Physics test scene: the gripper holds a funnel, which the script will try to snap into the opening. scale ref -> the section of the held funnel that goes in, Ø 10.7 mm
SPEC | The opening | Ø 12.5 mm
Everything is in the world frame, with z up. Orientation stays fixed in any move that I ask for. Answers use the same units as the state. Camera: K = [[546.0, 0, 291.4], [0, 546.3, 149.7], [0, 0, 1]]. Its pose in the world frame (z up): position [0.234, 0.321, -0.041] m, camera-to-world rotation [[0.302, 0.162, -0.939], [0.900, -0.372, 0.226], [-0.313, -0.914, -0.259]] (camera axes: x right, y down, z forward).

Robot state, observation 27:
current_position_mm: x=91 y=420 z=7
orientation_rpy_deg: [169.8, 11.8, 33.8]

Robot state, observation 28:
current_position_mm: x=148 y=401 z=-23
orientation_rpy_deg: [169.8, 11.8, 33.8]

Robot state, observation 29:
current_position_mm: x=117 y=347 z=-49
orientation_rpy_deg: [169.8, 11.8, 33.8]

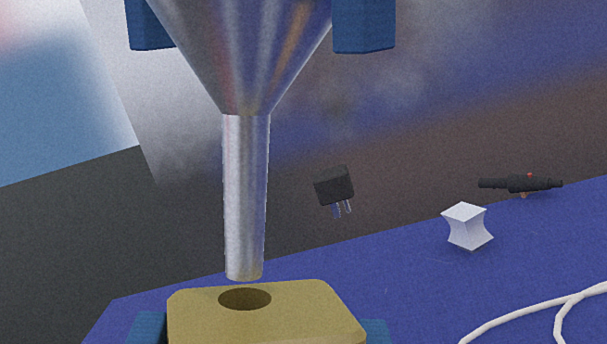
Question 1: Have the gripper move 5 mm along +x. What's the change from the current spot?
x=5 y=0 z=0
